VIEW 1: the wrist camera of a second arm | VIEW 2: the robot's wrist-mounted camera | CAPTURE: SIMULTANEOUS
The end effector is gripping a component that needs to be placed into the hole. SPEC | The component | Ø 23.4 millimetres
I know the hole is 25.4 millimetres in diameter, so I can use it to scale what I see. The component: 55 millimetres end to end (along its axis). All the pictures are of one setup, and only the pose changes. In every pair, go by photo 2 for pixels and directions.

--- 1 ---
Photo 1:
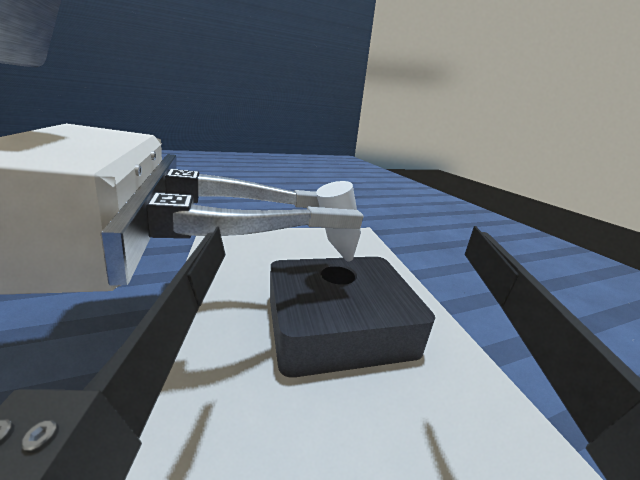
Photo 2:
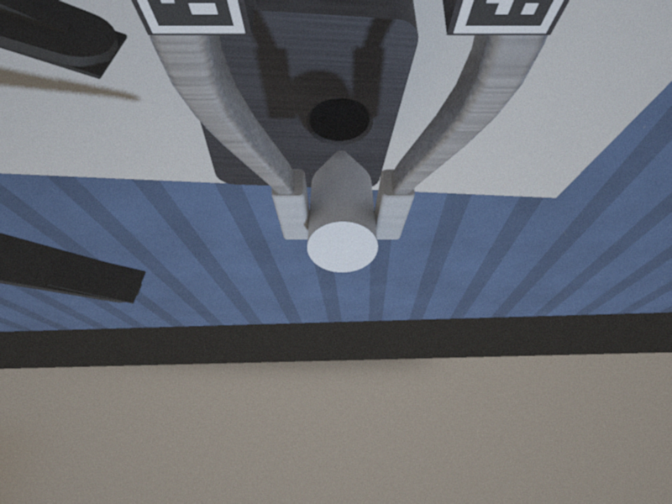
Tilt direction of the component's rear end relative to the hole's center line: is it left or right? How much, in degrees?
0°
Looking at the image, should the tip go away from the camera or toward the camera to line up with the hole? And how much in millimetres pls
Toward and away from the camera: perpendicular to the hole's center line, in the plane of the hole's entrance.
toward, 7 mm
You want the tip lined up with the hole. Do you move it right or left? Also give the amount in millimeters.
0 mm
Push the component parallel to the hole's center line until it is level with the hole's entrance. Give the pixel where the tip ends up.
[340, 135]
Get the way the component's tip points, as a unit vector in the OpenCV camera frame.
[0.00, -0.71, 0.71]

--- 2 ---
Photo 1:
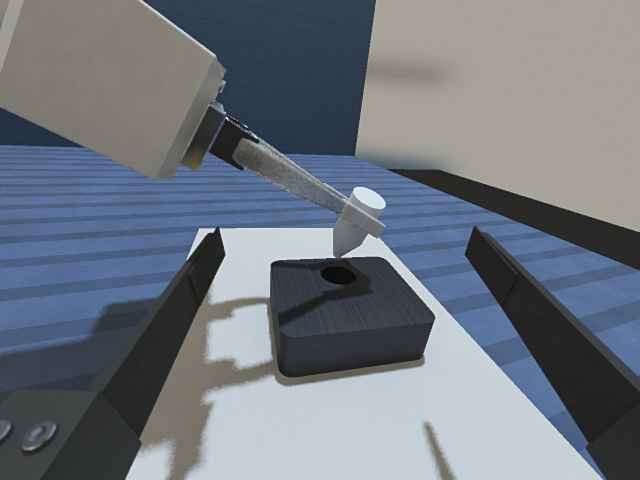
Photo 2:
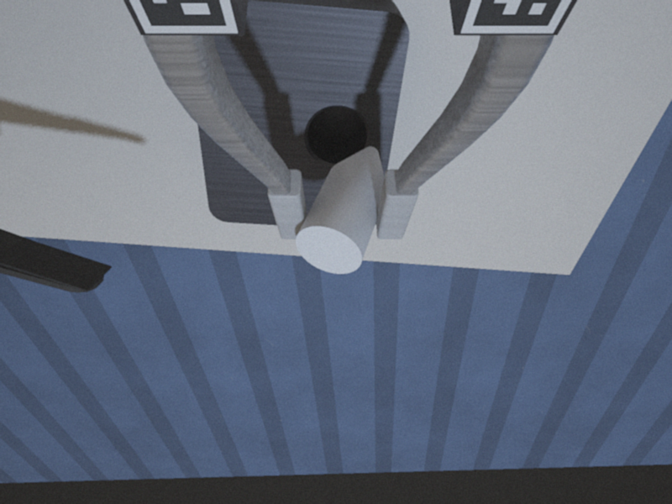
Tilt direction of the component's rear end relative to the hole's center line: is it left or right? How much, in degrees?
left, 19°
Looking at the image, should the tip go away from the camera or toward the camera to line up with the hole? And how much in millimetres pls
toward, 4 mm
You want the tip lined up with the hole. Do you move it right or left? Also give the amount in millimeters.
left, 14 mm
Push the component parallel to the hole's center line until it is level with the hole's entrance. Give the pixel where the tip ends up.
[370, 144]
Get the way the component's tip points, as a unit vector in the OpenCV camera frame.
[0.31, -0.73, 0.60]

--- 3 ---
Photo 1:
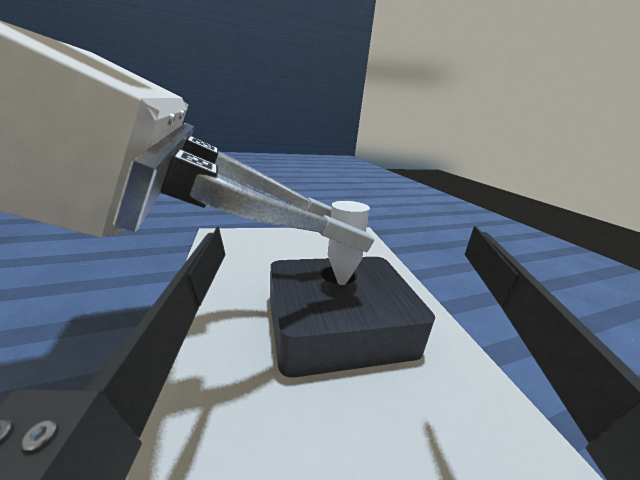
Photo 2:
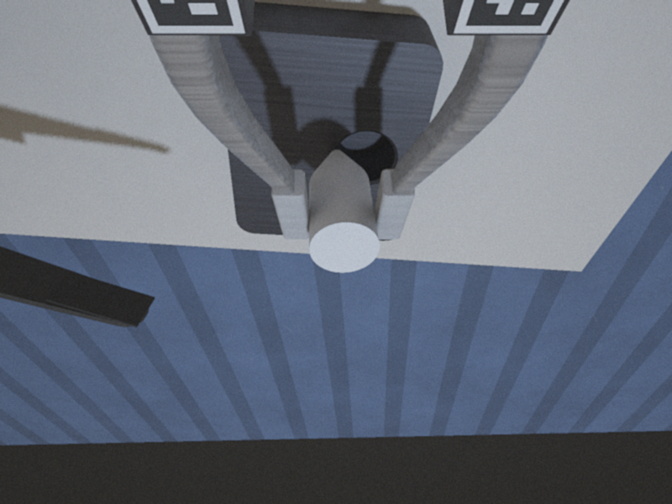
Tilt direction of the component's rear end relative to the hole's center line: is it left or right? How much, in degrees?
right, 3°
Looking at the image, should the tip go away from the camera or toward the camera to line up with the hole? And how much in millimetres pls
away, 3 mm
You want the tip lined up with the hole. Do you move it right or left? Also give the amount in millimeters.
right, 12 mm
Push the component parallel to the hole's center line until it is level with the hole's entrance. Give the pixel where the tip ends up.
[336, 155]
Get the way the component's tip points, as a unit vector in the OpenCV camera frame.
[-0.05, -0.71, 0.70]

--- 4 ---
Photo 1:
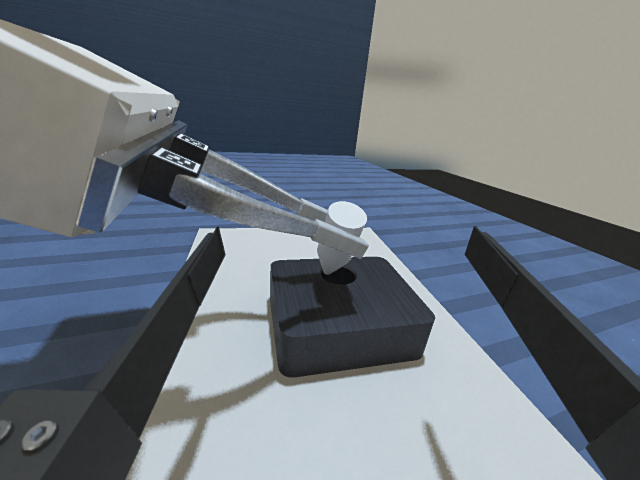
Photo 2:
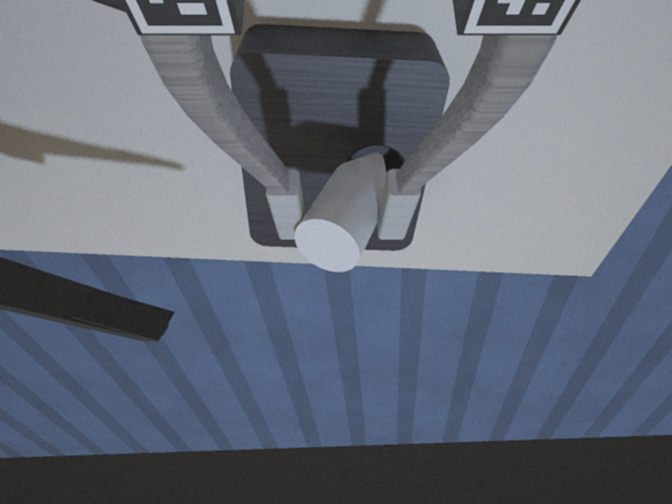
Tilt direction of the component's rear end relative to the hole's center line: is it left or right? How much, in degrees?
left, 21°
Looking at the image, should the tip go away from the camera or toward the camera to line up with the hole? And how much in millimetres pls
away, 9 mm
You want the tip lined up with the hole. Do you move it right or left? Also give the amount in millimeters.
left, 1 mm
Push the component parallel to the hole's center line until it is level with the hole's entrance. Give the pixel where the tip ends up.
[376, 155]
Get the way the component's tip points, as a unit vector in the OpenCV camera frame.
[0.36, -0.67, 0.65]
